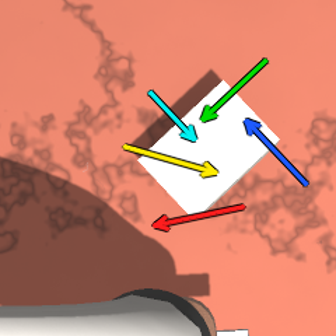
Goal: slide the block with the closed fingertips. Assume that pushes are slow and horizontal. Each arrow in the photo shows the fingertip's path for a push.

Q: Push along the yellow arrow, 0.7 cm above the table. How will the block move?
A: It slides, and turns counterclockwise by about 50° (seen from above).
